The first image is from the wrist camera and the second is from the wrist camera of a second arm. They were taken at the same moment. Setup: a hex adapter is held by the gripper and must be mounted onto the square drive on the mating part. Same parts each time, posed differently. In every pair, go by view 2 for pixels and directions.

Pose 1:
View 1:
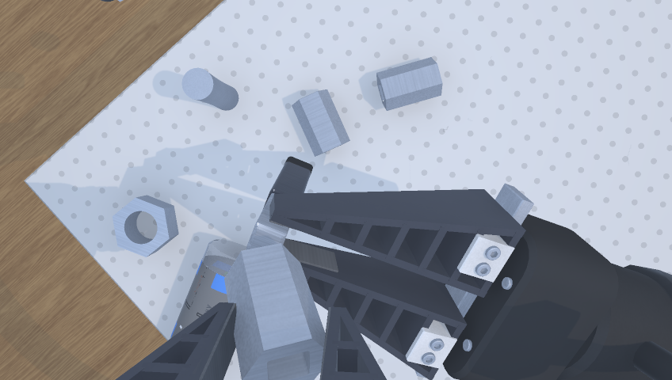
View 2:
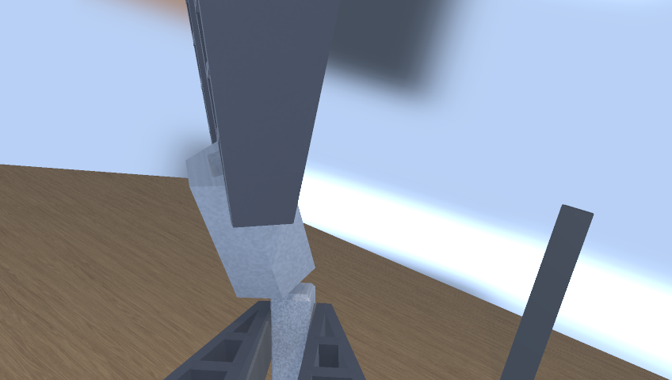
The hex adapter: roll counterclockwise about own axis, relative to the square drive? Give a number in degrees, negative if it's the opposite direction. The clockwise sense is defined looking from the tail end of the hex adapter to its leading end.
22
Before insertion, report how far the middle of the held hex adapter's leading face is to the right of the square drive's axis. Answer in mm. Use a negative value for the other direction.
-6.8
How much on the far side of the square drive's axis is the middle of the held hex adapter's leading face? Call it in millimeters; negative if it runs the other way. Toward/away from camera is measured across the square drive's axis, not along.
-1.6

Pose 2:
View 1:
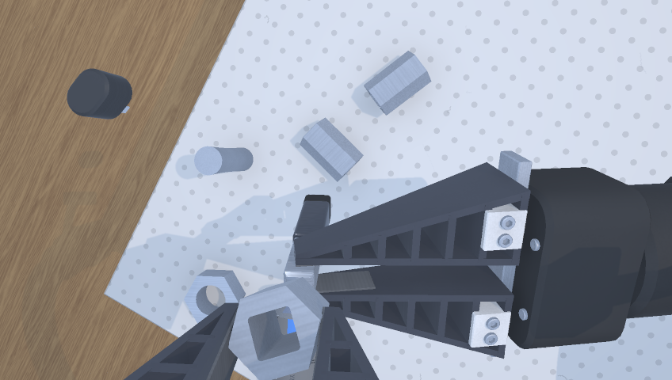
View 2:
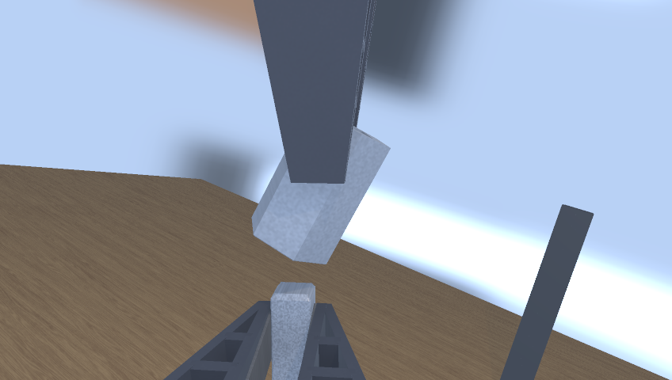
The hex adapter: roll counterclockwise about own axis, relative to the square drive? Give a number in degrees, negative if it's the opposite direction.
18
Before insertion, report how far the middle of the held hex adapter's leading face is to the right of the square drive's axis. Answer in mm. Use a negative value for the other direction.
-1.8

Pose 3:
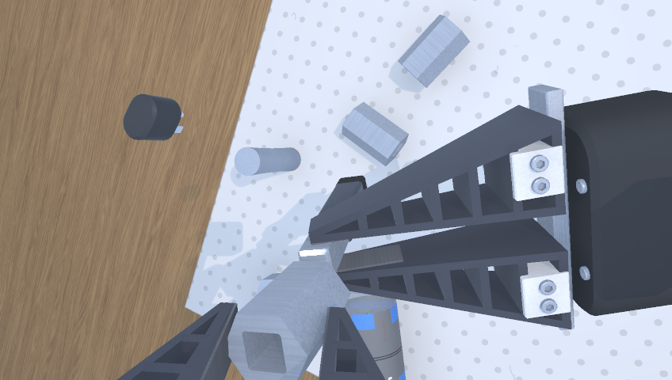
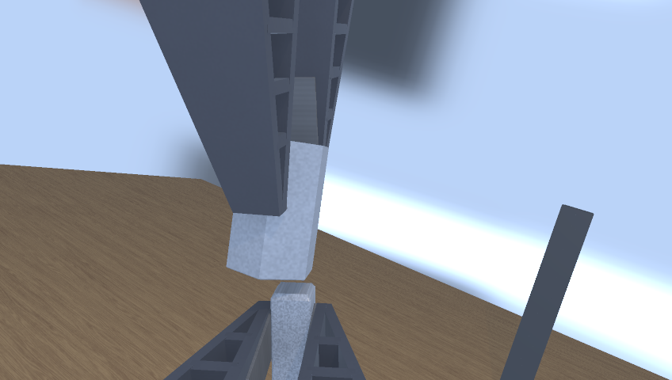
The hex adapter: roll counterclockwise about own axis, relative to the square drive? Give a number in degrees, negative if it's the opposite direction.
-2
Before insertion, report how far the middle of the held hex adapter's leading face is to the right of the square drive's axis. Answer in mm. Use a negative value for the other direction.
-7.3
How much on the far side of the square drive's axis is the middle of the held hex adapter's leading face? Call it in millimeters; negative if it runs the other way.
1.3

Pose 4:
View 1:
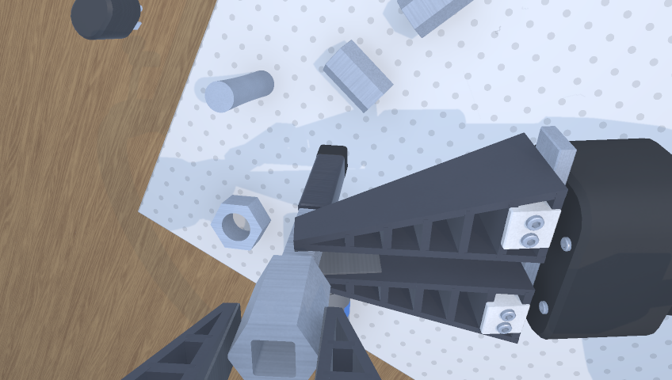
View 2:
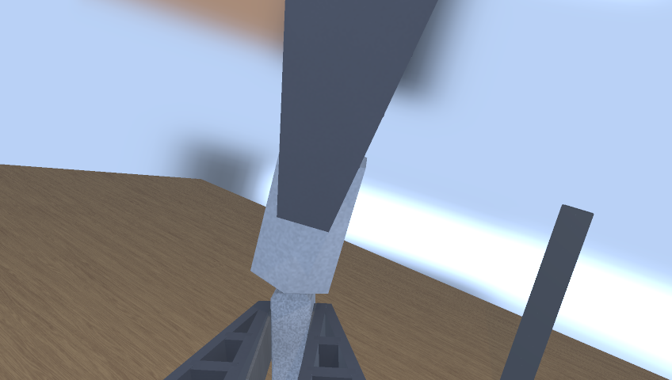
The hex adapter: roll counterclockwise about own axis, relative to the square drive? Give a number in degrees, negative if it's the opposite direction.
0
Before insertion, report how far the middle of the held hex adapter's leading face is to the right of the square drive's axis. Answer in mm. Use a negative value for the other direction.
-0.1
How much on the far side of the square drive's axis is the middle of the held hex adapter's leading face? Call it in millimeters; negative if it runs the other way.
0.1
